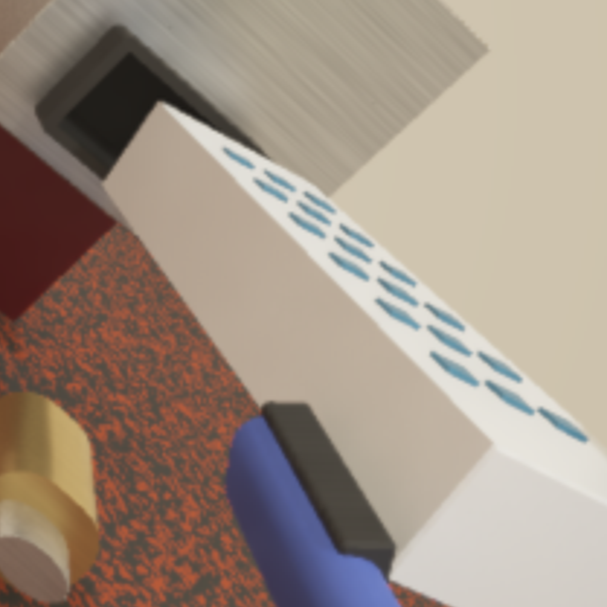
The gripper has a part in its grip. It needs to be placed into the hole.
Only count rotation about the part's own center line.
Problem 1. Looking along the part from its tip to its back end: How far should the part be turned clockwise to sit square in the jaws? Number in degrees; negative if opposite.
28

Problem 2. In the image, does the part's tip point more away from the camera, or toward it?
away
